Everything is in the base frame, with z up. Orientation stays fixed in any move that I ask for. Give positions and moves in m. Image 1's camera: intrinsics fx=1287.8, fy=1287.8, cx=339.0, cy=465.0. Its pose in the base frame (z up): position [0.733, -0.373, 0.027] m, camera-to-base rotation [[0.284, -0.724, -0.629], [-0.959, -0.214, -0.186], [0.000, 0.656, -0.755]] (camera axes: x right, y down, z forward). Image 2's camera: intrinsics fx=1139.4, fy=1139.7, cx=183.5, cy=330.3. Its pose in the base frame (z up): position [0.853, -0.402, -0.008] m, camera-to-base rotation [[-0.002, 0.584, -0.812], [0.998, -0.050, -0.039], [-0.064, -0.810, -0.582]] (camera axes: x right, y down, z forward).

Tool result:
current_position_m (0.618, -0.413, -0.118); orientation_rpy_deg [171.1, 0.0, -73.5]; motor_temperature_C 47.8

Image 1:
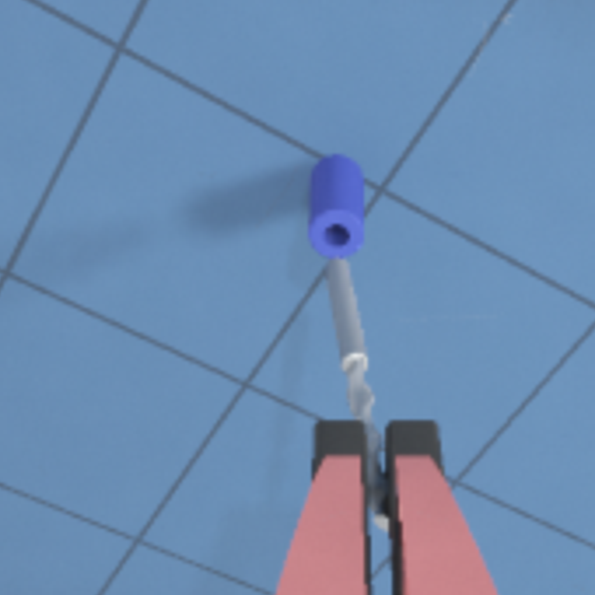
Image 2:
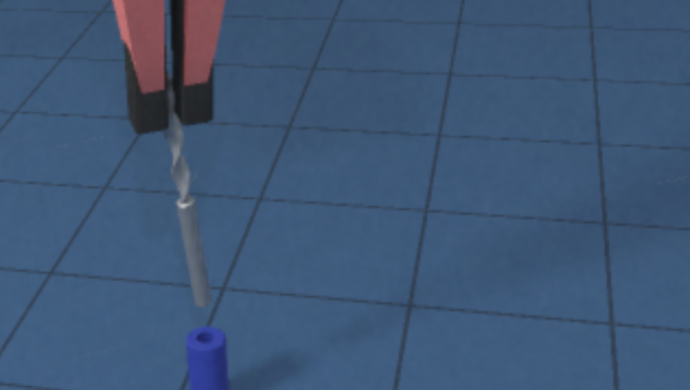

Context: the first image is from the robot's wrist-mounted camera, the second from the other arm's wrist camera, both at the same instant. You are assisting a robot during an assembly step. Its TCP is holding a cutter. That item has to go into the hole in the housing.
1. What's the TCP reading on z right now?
-0.118

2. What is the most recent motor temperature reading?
47.8 C
